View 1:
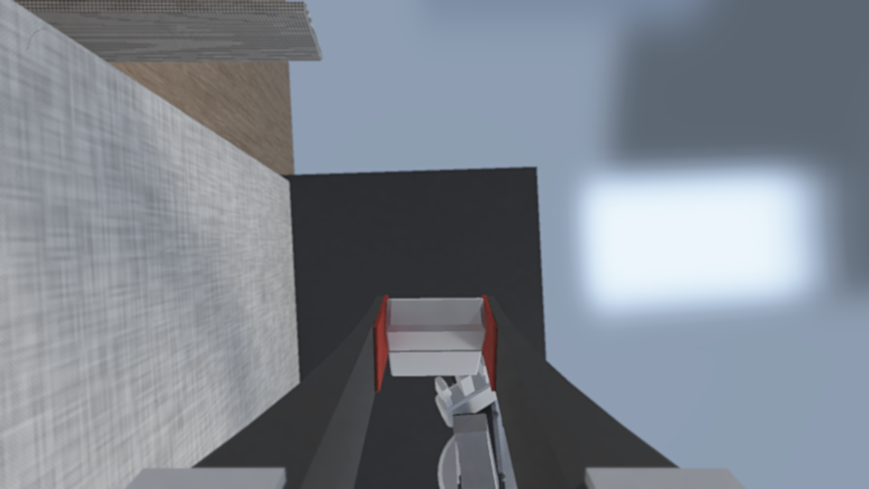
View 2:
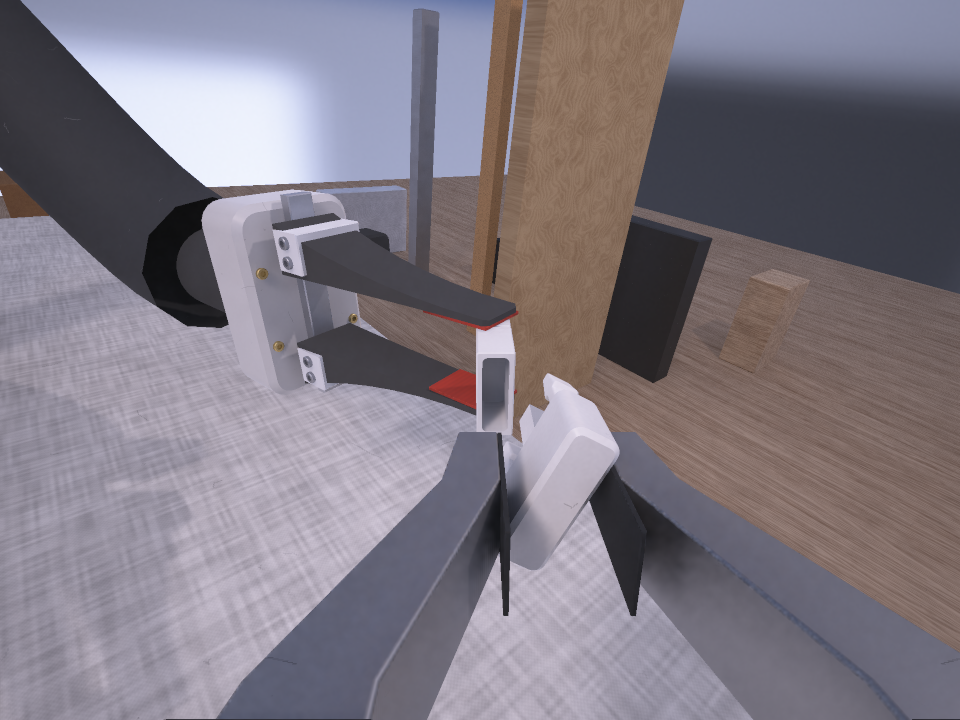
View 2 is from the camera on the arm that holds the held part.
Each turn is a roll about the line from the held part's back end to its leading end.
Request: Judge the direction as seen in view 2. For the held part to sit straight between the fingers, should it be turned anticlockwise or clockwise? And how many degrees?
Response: anticlockwise, 28 deg

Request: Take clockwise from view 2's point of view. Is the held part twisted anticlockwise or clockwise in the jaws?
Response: clockwise

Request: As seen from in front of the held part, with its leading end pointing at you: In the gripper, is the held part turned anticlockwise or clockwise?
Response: anticlockwise
